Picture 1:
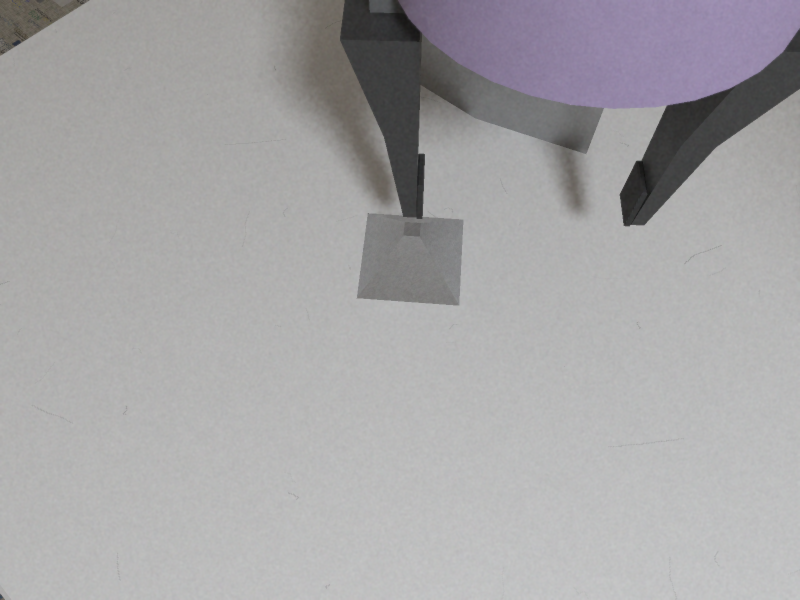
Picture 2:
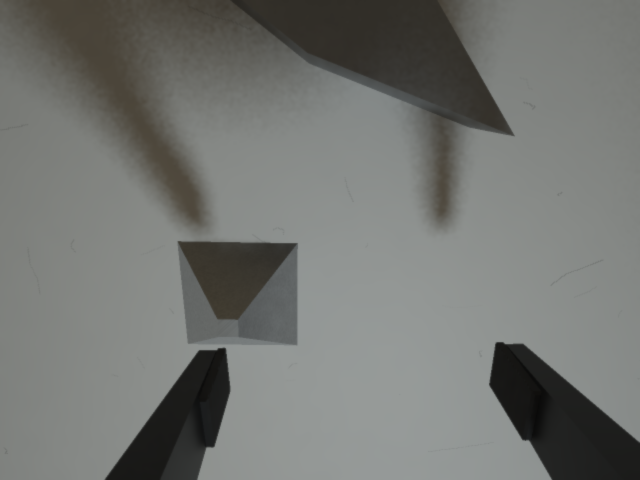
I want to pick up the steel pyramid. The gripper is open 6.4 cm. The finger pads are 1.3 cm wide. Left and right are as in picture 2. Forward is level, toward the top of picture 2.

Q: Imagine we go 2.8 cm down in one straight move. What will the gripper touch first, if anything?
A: The steel pyramid
